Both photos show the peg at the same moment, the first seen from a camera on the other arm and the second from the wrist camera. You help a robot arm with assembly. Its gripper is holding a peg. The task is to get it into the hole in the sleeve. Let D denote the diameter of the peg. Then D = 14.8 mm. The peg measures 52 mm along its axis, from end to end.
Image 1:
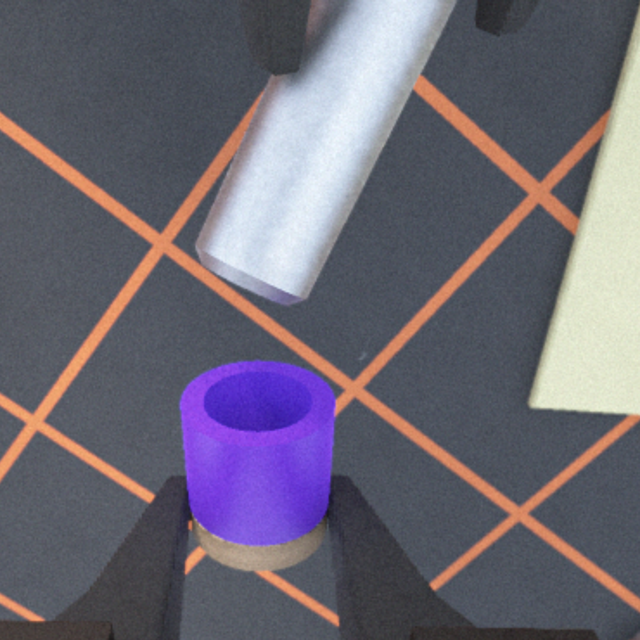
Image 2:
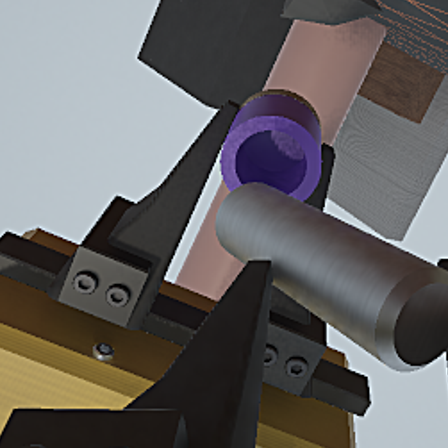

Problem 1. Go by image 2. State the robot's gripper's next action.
Swing the peg's back end 30.3 degrees to the left and 13.7 degrees further from the camera, pivoting on its leading end. Shift the peg 2.4 mm to the right and 4.3 mm nearer to the camera. Then slide it straight in.
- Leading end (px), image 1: (244, 284)
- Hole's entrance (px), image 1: (257, 399)
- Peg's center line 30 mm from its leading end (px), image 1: (365, 31)
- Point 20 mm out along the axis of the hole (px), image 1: (256, 267)
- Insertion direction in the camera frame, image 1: [0.05, 0.82, 0.57]
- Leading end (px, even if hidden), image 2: (247, 218)
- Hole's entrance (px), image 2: (270, 165)
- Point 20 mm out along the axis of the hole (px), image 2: (263, 201)
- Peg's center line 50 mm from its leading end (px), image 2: (418, 319)
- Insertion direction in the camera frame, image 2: [0.02, -0.39, 0.92]
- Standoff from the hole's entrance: 19.8 mm
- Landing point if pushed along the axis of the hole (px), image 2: (256, 180)
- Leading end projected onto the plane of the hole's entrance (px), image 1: (247, 418)
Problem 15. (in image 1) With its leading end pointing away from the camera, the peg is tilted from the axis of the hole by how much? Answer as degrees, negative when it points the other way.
-20.0
